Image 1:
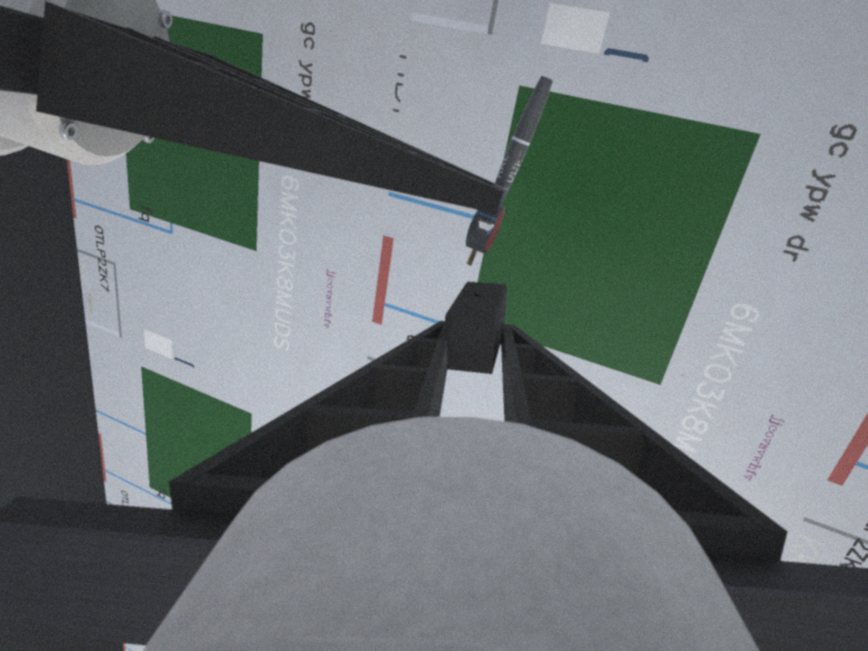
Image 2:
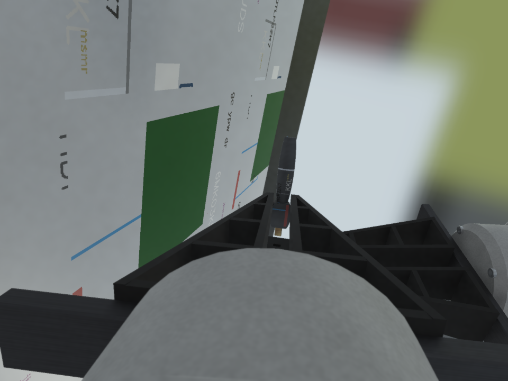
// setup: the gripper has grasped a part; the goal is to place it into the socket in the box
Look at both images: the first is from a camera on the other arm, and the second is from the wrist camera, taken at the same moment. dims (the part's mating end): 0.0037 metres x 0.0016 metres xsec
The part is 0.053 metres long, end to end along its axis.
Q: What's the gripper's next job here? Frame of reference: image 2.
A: Tilt the part's rear end 20° closer to the camera, pivoting on its tip. Roll it 3° clockwise, as seen from its rear end. Move the part 2.8 mm farther from the camera. Then guide it straight in.

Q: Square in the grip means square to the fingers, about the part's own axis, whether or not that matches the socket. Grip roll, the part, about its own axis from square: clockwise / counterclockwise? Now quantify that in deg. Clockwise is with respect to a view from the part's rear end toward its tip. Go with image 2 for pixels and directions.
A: Can't tell exactly from this view: probably between 18° clockwise and 18° counterclockwise. A closer look or another angle would help.

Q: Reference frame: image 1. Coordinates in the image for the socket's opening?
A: (477, 295)

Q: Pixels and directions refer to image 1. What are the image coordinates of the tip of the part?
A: (469, 263)

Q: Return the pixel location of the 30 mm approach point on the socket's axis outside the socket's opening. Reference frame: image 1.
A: (483, 190)

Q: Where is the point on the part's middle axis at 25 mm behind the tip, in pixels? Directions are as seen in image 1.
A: (503, 180)

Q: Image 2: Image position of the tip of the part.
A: (277, 235)

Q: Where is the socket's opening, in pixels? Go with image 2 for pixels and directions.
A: (276, 245)

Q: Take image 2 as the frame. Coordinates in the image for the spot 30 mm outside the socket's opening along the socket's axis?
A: (281, 200)

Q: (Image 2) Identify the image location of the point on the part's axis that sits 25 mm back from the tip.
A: (283, 190)

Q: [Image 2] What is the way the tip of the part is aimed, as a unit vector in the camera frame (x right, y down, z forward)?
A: [-0.11, 0.97, 0.21]

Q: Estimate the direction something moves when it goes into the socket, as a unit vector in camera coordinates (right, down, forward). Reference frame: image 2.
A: [-0.04, 0.85, 0.52]

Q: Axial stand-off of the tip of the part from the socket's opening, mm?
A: 9.2 mm

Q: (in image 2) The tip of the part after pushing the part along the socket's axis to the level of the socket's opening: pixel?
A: (276, 248)

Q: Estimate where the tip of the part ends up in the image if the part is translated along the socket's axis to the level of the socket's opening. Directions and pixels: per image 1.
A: (467, 294)
